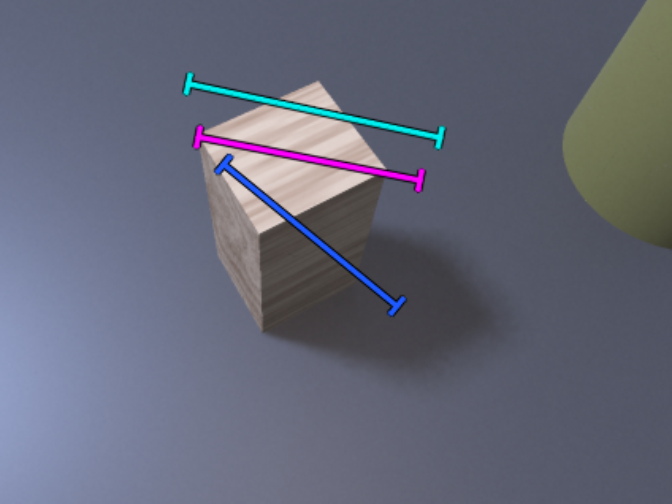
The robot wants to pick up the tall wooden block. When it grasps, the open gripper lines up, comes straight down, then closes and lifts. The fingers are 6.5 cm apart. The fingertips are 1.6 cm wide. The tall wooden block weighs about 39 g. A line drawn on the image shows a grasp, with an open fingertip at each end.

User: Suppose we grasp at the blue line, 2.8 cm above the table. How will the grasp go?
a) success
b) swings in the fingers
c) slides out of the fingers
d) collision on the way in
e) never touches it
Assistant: a
